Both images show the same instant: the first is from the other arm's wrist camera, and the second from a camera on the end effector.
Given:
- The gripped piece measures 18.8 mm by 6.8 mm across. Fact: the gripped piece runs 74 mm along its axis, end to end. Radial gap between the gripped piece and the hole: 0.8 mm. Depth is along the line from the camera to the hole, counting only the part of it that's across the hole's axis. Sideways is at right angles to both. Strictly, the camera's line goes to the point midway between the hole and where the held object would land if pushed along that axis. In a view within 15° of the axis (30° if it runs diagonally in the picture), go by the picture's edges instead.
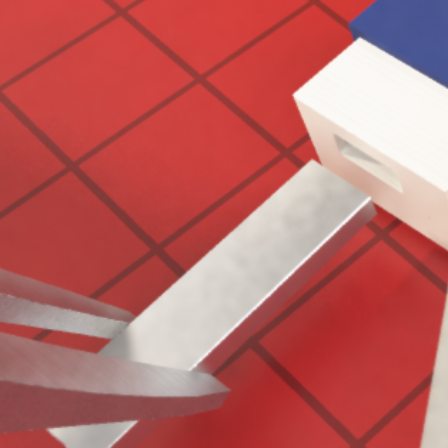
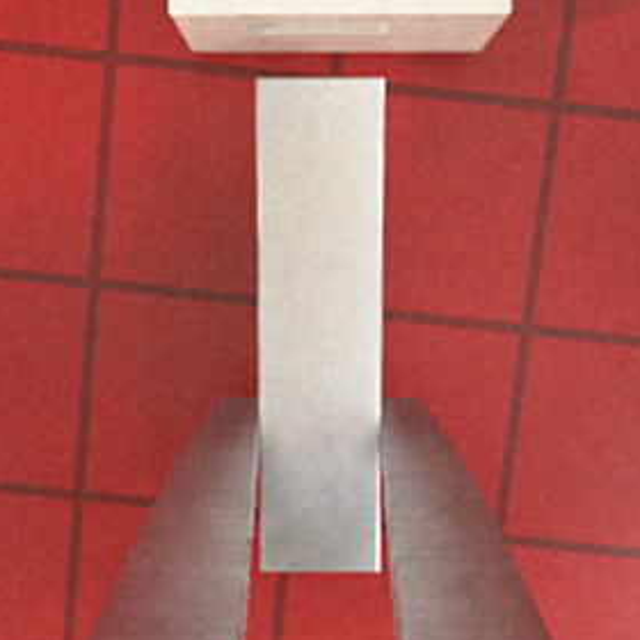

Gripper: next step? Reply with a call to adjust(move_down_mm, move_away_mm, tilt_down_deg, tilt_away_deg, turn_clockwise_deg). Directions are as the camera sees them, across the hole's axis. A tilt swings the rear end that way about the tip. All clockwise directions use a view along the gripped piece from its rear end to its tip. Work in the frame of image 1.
adjust(-0.3, -0.4, 0, 0, 0)
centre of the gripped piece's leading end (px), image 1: [344, 186]
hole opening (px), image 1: [367, 162]
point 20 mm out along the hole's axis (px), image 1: [302, 223]
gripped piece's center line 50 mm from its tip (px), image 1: [166, 352]
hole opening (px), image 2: [319, 28]
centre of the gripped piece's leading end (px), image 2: [319, 81]
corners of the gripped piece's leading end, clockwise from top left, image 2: [255, 78], [384, 78], [381, 85], [258, 85]
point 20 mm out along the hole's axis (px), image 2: [320, 167]
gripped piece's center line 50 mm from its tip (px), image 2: [319, 414]
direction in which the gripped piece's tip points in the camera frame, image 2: [0.00, -0.99, -0.16]
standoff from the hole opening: 7.5 mm
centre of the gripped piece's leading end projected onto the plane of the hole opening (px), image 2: [319, 29]
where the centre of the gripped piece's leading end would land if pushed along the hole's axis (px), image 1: [368, 164]
